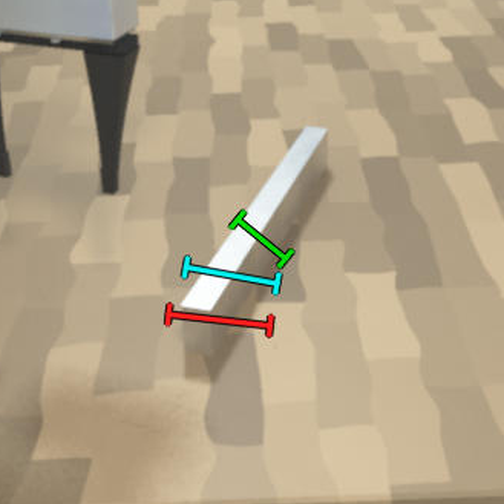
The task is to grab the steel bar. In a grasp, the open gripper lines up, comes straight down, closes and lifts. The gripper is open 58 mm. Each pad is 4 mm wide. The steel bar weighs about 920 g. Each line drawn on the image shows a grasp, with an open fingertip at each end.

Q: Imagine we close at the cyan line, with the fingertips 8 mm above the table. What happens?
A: It swings in the fingers, since they grip too far from its center of mass.
